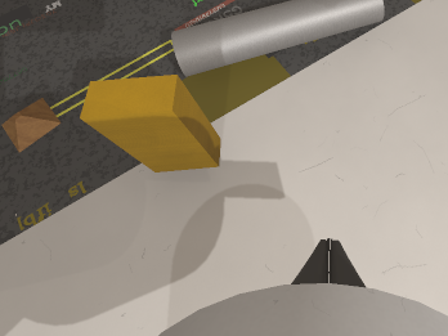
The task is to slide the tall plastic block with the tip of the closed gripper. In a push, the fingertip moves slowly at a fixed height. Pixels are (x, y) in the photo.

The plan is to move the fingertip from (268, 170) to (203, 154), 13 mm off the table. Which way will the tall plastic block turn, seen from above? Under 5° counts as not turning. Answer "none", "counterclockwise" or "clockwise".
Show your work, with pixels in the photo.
In the photo, it goes mostly left.
The center of mass is at (164, 130). Projected to the push's height, it's at (182, 149).
The push's line passes through the center of mass.
Pushing left, through the center of mass, slides it with almost no turn.
Answer: none
